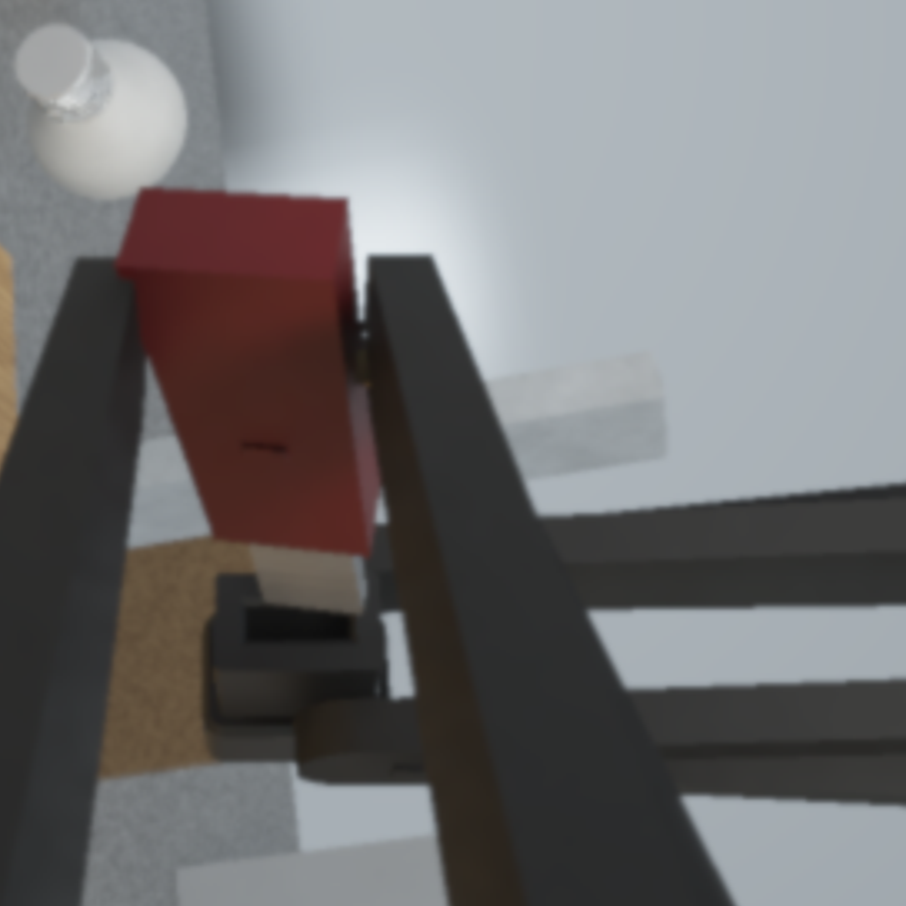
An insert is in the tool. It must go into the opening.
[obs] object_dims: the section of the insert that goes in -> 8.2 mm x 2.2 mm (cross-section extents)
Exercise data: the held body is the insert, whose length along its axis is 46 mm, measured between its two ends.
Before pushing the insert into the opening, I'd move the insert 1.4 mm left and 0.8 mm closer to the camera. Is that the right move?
No. Swing the insert's tail end 8 deg right and 9 deg closer to the camera, pivoting on its tip. Turn it 11 deg counterclockwise, as seen from its tail end. Then make that move, and guide it straight in.
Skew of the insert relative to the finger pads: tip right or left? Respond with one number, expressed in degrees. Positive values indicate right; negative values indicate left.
8
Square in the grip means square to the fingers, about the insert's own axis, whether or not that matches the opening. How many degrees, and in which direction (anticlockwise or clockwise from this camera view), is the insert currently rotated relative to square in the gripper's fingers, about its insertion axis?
12°, clockwise
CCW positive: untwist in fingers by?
+12°
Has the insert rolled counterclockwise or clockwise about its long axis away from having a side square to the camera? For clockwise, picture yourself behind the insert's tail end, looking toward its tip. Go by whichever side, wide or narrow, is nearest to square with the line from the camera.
Clockwise
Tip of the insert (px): (316, 596)
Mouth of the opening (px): (297, 620)
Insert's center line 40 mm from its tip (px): (245, 288)
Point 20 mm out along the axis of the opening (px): (301, 532)
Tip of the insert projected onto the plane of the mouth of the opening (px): (315, 612)
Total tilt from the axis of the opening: 12 deg
